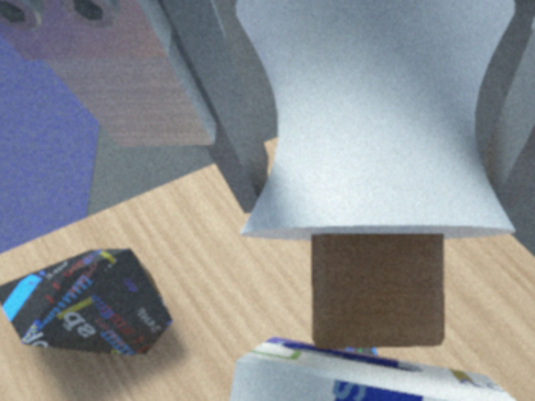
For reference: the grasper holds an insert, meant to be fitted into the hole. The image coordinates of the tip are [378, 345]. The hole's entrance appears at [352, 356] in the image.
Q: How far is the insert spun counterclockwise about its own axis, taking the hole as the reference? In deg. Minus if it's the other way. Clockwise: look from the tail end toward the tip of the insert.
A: 6
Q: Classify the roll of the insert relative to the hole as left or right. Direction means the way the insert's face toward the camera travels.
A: Right
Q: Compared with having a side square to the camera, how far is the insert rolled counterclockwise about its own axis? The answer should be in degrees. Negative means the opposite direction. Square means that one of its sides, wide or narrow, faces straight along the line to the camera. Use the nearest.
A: 7
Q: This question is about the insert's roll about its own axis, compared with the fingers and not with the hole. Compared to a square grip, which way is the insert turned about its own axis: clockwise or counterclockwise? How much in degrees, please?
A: Counterclockwise, 6°
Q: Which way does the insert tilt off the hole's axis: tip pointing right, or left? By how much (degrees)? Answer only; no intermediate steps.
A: Right, 11°
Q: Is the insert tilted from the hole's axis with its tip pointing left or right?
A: Right
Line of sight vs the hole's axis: 80°
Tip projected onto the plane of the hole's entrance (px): [376, 361]
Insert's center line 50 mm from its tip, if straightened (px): [420, 114]
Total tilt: 11°
